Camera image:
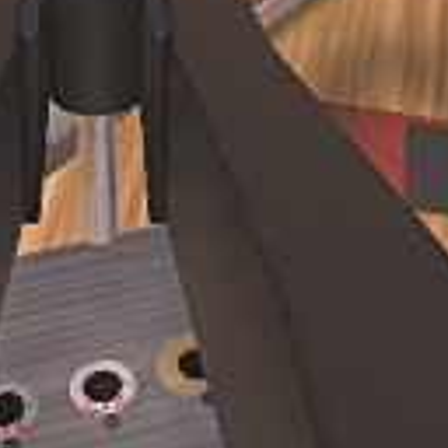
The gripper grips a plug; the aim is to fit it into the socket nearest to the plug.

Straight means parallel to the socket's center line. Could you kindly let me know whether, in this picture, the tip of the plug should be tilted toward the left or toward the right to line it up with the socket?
The tip should be tilted toward the right.
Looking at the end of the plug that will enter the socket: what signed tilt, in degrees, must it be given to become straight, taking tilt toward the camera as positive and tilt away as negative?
-6°
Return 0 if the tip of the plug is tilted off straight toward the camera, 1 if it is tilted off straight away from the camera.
0
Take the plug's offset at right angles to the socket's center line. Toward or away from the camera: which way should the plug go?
Toward the camera
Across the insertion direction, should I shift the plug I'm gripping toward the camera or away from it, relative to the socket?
I should shift it toward the camera.
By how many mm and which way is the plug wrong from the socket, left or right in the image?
2 mm right
